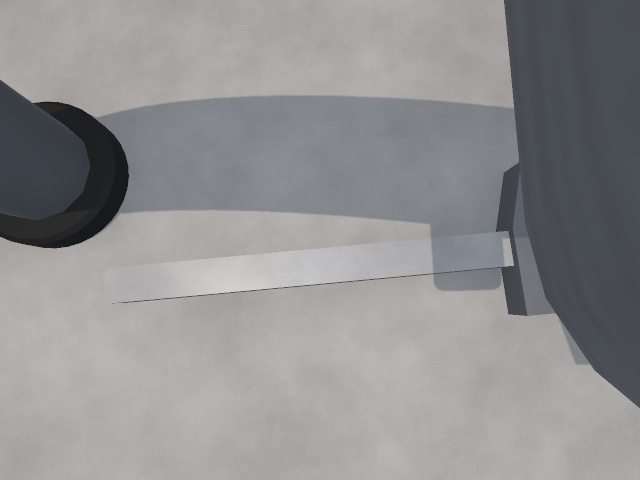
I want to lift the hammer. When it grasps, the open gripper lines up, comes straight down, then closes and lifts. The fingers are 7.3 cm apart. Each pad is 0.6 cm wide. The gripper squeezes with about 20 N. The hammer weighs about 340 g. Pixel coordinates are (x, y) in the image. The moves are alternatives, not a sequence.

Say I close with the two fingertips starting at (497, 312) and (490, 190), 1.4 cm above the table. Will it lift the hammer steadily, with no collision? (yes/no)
yes

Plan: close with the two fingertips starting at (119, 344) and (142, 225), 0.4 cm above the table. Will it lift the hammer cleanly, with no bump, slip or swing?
No

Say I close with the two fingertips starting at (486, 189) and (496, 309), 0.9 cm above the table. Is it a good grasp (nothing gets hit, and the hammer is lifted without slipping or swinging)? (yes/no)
yes

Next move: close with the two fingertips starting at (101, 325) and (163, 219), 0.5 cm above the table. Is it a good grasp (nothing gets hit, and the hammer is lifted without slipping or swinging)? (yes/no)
no

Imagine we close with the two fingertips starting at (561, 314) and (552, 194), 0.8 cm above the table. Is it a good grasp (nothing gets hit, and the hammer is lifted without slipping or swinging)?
No.

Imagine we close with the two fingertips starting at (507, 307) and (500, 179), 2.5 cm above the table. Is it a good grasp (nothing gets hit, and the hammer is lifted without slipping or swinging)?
No

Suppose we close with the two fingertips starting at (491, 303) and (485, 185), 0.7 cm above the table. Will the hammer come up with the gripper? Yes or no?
Yes

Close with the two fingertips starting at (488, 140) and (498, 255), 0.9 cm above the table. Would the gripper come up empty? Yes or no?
Yes

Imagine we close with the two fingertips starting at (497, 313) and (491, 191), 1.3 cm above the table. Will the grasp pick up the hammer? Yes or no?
Yes
